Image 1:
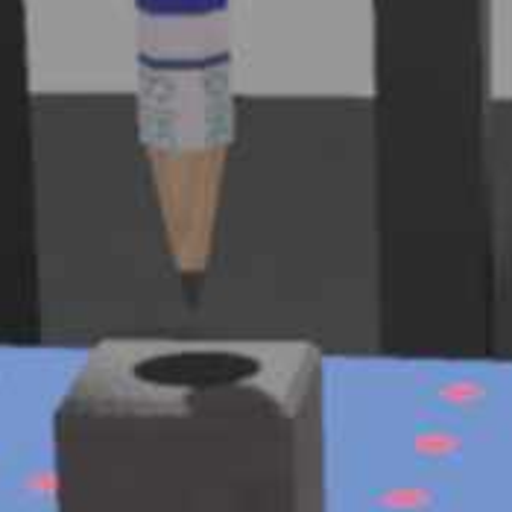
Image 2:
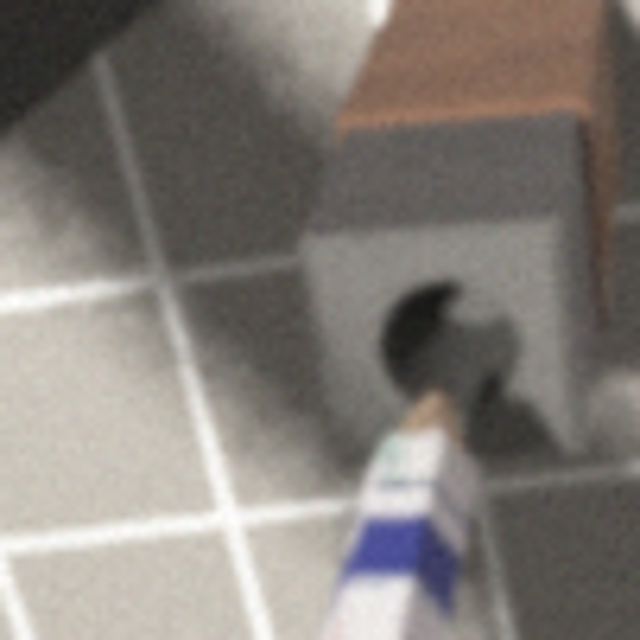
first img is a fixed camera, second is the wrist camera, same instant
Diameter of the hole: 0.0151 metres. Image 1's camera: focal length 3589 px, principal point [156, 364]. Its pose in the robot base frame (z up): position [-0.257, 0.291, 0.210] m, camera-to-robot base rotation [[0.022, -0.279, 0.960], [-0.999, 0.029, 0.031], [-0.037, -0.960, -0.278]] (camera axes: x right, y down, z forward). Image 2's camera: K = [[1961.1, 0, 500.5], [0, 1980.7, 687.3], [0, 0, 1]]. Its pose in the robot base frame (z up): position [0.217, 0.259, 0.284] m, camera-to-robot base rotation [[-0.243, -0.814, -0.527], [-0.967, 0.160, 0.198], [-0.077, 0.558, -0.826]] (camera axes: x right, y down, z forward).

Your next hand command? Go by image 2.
It's lined up and straight, so guide it straight in.
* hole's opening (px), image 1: [196, 368]
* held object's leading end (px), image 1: [192, 308]
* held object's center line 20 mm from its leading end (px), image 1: [186, 137]
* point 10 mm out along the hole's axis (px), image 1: [193, 284]
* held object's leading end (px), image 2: [442, 387]
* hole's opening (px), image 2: [449, 348]
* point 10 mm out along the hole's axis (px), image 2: [439, 390]
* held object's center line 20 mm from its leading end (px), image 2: [420, 480]
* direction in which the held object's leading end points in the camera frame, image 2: [0.08, -0.56, 0.83]
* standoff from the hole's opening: 7.5 mm
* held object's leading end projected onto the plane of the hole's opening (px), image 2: [449, 356]
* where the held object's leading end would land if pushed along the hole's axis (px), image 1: [194, 371]

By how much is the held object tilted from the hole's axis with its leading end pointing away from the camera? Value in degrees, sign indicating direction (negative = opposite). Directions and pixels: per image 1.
+0.1

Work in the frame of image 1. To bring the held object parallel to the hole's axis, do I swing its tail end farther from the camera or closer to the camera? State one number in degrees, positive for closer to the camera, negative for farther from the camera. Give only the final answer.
-0.1
